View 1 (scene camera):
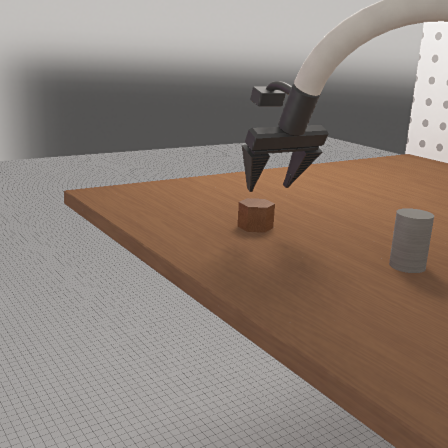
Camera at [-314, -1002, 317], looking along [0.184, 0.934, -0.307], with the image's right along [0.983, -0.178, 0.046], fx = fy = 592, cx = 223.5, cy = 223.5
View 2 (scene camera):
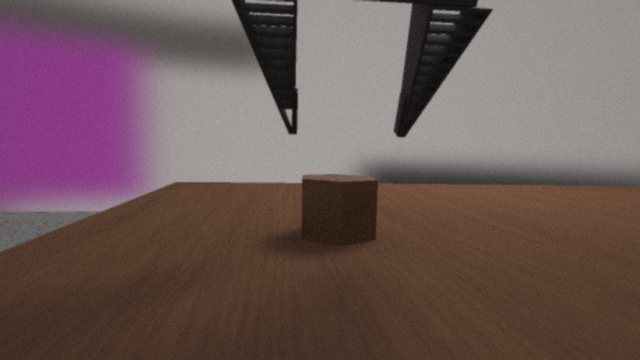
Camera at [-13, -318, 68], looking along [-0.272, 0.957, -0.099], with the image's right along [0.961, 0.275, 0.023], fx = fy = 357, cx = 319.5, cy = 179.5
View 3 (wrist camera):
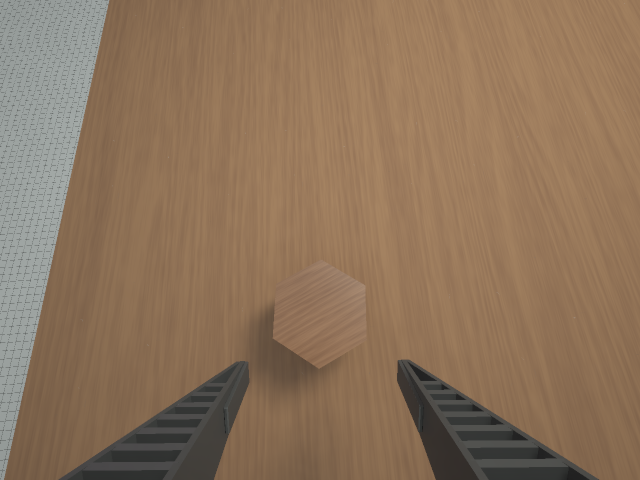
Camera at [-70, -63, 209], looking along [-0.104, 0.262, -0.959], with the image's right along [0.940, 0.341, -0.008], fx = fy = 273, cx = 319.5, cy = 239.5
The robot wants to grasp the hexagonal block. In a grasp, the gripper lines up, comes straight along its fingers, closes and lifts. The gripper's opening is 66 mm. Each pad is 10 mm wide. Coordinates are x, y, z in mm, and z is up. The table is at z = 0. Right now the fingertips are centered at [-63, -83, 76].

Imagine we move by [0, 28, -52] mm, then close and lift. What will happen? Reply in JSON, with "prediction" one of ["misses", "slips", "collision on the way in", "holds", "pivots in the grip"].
{"prediction": "collision on the way in"}
